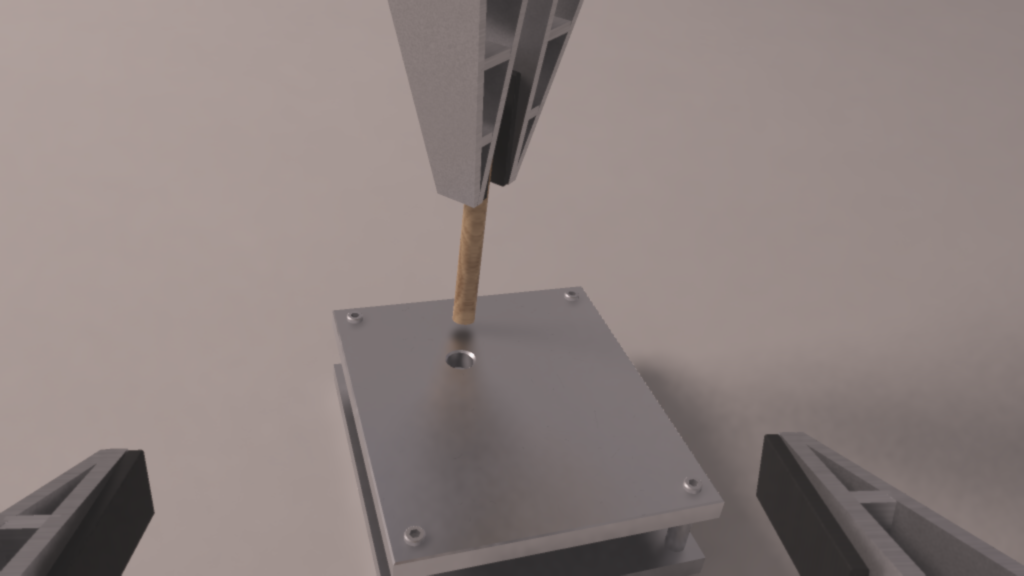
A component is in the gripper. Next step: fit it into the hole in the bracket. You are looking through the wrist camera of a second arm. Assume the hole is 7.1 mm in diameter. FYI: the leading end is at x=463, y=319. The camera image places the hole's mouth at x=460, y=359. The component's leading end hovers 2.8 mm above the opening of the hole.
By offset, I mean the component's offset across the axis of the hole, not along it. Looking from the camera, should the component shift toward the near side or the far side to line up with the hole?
Near side
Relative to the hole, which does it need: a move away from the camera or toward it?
toward
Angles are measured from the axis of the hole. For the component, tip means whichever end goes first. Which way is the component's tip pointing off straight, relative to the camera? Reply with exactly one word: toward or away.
toward
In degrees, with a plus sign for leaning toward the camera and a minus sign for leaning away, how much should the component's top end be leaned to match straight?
+8°
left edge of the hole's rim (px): x=447, y=358
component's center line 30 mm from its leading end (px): x=474, y=218
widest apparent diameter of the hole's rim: 27 px
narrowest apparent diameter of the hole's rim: 17 px
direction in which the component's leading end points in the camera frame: [-0.12, 0.89, 0.43]
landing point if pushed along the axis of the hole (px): x=462, y=327
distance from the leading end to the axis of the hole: 14.2 mm
